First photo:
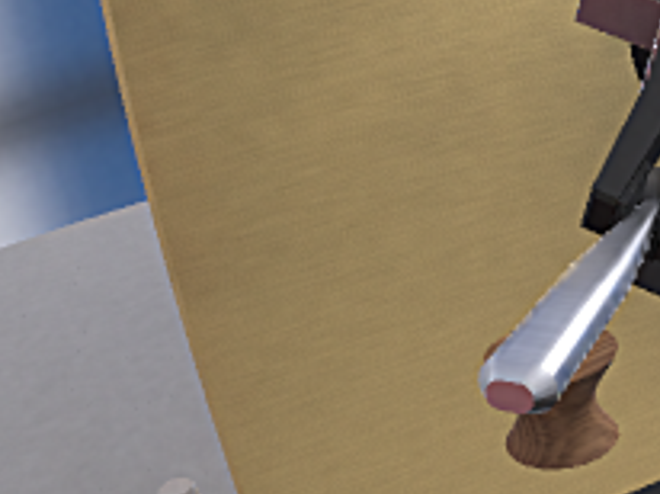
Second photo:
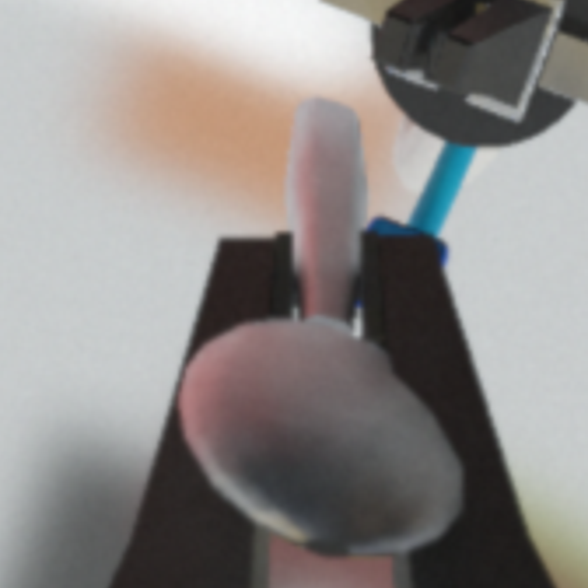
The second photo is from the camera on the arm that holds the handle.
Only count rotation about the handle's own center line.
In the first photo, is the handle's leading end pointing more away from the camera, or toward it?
Toward
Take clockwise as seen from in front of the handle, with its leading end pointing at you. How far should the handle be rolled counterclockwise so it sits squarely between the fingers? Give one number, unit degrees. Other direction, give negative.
-18
